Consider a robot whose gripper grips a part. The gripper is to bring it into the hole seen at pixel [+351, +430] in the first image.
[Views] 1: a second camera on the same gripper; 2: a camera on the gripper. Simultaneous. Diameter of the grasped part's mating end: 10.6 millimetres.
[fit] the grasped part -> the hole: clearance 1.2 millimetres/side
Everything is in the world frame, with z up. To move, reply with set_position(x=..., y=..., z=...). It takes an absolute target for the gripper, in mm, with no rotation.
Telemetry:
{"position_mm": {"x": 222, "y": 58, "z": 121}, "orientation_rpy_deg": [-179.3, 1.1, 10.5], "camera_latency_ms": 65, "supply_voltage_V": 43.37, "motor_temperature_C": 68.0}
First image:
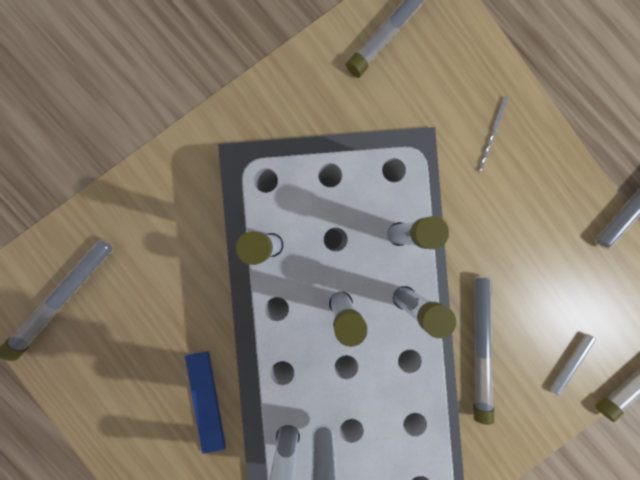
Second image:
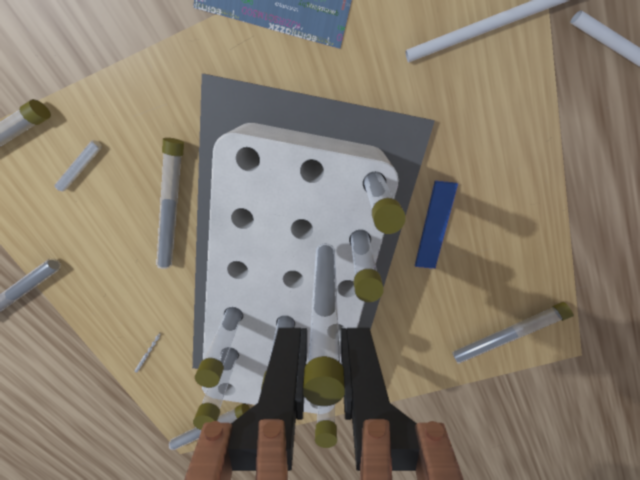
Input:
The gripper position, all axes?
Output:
{"x": 222, "y": 58, "z": 121}
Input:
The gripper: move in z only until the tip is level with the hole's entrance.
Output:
set_position(x=222, y=58, z=110)
